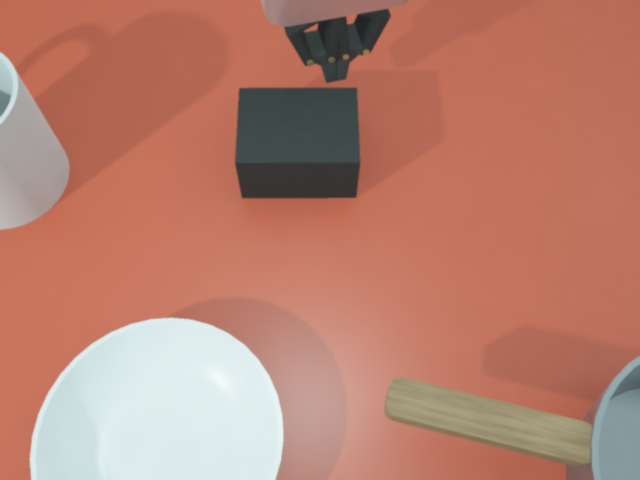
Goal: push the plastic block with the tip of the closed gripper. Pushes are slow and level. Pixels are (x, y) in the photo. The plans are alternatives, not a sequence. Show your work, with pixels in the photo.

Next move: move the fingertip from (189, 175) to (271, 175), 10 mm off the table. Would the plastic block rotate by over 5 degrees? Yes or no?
Center of mass: (298, 143)
Looking along the push, its line passes 18 mm right of the center of mass.
Pushing on the right turns it counterclockwise.
Answer: Yes

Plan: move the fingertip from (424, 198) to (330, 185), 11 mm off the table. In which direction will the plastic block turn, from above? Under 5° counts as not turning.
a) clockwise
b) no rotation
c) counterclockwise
Center of mass: (298, 143)
Looking along the push, its line passes 23 mm left of the center of mass.
Pushing on the left turns it clockwise.
Answer: a

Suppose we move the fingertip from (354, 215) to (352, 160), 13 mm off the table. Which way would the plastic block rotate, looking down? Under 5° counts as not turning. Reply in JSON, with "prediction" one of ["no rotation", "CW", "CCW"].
Center of mass: (298, 143)
Looking along the push, its line passes 39 mm right of the center of mass.
Pushing on the right turns it counterclockwise.
Answer: {"prediction": "CCW"}

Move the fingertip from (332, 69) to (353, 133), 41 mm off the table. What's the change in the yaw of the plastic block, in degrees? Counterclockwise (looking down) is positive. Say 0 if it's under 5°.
Center of mass: (298, 143)
Looking along the push, its line passes 37 mm left of the center of mass.
Pushing on the left turns it clockwise.
Answer: -44

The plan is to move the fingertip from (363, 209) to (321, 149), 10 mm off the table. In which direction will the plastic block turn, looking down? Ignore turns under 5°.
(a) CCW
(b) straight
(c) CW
Center of mass: (298, 143)
Looking along the push, its line passes 17 mm right of the center of mass.
Pushing on the right turns it counterclockwise.
Answer: a
